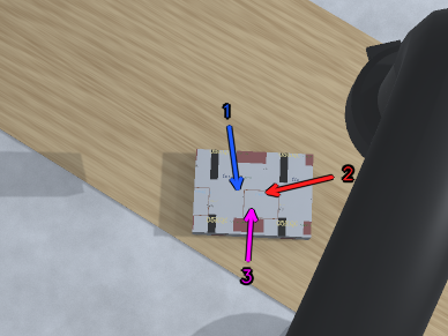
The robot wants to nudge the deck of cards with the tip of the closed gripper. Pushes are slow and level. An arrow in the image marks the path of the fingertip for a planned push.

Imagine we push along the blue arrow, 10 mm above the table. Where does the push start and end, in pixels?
From (229, 126) to (237, 188)

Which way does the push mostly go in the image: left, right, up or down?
down

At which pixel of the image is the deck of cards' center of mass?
(252, 194)

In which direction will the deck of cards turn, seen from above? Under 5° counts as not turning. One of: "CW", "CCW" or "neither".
CCW
